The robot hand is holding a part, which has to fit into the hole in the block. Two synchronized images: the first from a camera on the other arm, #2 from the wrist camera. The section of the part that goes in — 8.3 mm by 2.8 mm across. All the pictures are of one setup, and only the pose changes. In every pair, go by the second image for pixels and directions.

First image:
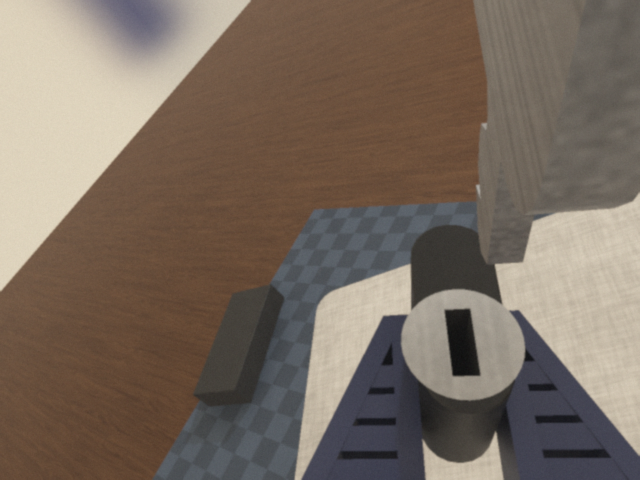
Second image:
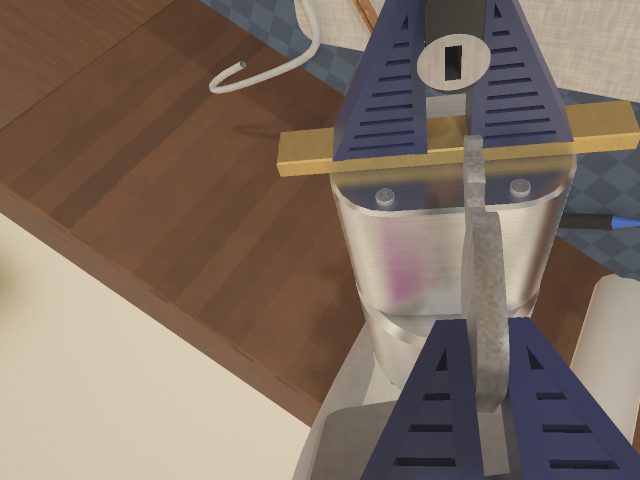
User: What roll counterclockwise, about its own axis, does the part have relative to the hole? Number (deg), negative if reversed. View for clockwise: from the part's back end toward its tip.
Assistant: -1.5

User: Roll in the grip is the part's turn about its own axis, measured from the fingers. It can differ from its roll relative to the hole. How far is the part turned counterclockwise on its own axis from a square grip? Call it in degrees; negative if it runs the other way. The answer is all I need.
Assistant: -1.4

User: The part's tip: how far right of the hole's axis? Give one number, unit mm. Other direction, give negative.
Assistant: +2

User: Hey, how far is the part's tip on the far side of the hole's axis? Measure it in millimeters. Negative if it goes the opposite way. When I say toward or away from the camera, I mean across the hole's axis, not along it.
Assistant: 0
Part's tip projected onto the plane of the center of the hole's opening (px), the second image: (462, 60)
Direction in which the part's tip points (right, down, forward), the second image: [0.08, -0.90, 0.44]

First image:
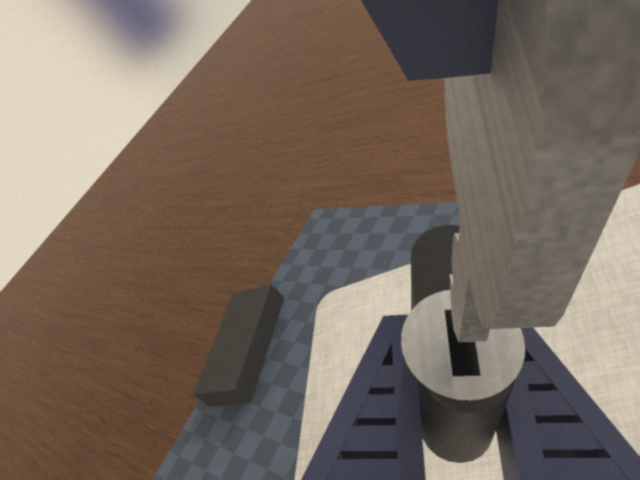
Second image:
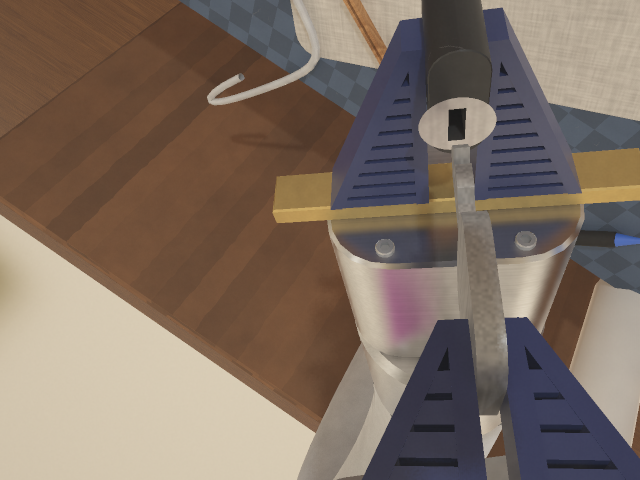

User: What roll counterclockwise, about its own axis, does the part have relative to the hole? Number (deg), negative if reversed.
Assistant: 0.0

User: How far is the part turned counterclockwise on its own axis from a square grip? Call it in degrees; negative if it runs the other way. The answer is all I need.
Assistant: 0.0

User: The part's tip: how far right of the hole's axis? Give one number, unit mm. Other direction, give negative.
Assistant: 0

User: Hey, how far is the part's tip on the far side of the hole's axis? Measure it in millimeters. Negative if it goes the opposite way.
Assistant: 0
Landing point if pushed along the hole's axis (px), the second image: (456, 124)
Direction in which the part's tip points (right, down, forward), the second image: [0.04, -0.86, 0.51]

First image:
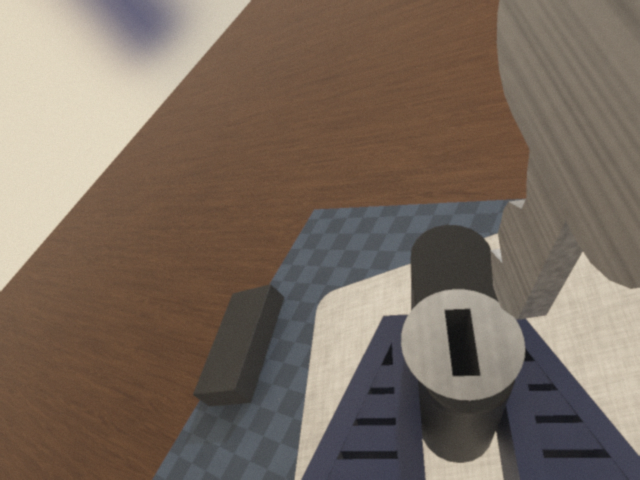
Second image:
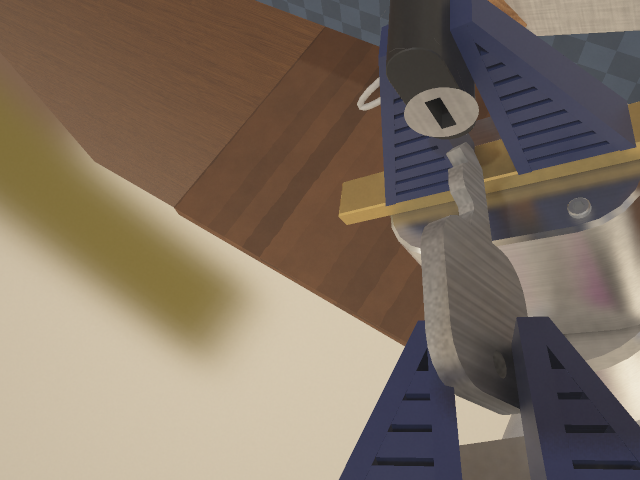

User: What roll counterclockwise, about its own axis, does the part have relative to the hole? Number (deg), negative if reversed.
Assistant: +8.8

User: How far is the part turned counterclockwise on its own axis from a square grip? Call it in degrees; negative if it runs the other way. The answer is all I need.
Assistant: +31.1

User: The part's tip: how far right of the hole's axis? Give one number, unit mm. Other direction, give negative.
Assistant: +4

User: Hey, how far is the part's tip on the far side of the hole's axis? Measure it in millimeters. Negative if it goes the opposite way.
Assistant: -2
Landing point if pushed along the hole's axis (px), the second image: (461, 106)
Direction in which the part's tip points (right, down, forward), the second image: [0.04, -0.86, 0.51]

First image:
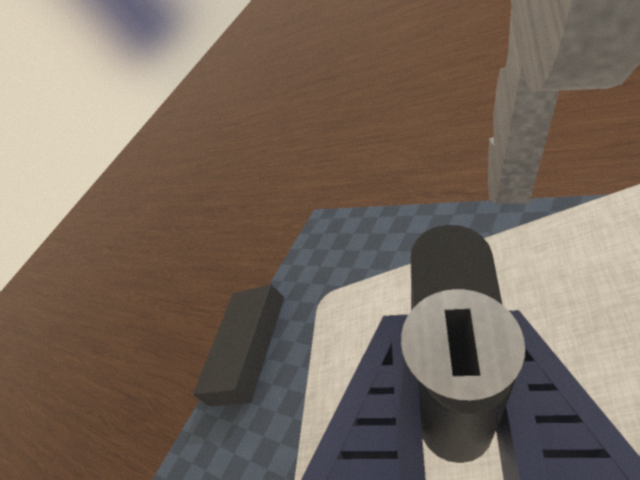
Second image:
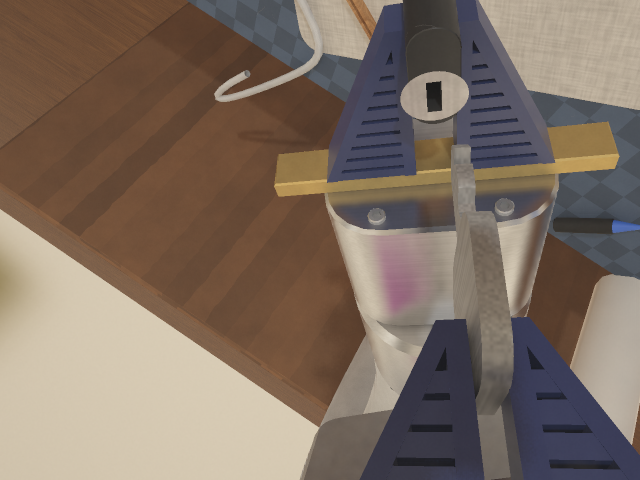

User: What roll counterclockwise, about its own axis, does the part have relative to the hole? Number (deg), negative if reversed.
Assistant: -4.7

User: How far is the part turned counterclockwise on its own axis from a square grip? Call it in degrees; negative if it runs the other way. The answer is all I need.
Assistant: -3.7

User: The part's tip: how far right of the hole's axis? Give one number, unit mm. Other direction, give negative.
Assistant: +4

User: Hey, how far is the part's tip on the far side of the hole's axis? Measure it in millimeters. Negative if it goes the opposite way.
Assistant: -6
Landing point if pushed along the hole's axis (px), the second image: (450, 72)
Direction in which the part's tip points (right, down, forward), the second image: [0.04, -0.86, 0.51]
